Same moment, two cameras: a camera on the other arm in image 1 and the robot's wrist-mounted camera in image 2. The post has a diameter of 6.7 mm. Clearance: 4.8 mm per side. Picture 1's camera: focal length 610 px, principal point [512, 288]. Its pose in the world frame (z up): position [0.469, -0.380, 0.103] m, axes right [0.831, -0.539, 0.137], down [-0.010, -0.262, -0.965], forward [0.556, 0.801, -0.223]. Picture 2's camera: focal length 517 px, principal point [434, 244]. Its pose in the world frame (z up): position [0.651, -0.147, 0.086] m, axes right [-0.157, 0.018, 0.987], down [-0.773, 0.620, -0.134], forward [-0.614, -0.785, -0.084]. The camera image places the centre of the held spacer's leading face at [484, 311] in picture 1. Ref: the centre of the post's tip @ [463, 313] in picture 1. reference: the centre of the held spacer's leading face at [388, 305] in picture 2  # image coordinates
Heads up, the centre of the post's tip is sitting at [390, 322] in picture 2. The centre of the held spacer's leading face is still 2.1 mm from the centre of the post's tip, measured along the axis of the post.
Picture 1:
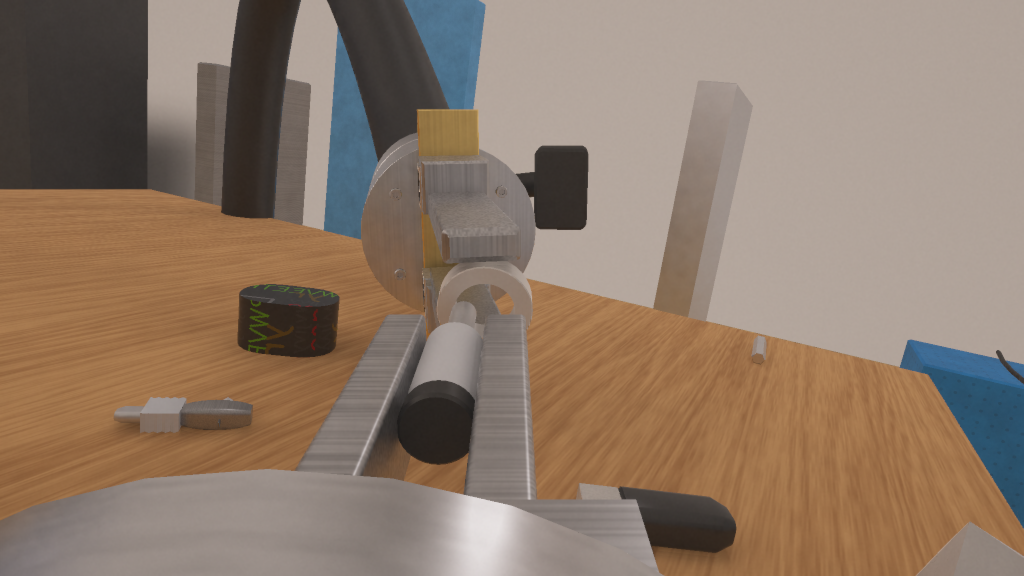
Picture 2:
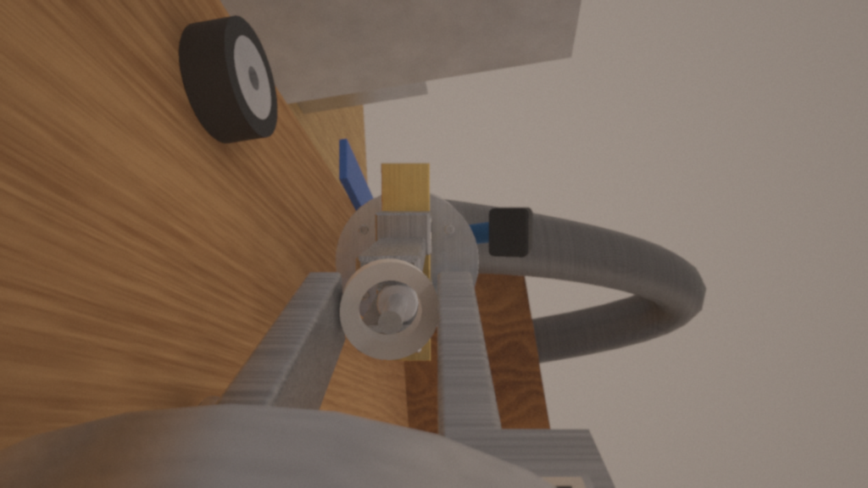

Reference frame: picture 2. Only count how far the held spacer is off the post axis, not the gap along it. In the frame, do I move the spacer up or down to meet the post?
down

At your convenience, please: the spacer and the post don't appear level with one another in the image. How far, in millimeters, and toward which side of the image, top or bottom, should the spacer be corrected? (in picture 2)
Toward the bottom, 5 mm

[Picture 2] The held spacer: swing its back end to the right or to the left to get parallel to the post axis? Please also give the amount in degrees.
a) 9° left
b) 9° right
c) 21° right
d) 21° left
a

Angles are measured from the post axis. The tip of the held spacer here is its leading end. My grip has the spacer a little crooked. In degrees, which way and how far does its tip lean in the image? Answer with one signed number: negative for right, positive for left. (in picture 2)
9°
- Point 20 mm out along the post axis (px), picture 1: [468, 291]
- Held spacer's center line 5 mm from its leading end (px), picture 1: [485, 302]
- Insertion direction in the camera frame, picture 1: [0.00, 0.29, -0.96]
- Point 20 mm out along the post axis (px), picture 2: [382, 344]
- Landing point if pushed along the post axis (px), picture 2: [389, 303]
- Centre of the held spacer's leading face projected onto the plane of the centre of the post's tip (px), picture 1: [484, 313]
